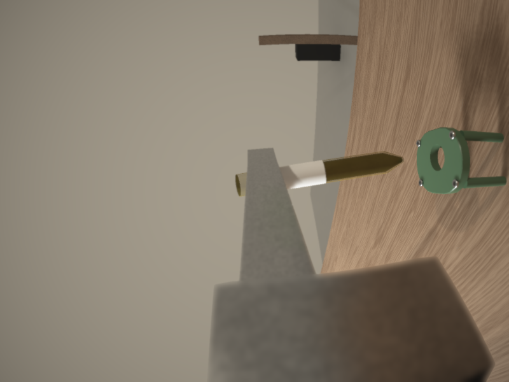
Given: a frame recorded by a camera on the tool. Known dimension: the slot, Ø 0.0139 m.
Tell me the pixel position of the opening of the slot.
[437, 157]
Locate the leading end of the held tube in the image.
[402, 159]
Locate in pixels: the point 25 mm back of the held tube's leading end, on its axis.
[355, 166]
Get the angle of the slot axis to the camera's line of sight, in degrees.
54.8
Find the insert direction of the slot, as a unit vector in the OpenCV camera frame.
[1.00, -0.05, -0.06]
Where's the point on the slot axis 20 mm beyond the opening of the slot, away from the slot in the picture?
[405, 157]
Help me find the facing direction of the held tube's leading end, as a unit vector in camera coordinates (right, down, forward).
[0.98, -0.16, -0.13]
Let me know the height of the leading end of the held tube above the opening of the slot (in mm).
22.3
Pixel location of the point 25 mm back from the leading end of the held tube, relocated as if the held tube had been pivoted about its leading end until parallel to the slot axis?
[356, 160]
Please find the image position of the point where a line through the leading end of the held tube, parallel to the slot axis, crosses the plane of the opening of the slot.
[438, 158]
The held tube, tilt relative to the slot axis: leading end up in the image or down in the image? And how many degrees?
6.6 deg up
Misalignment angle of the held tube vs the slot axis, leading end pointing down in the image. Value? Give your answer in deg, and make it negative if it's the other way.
-6.6
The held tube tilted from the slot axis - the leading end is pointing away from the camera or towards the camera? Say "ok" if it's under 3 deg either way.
towards
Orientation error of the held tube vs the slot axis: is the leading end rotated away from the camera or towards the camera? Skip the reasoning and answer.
towards
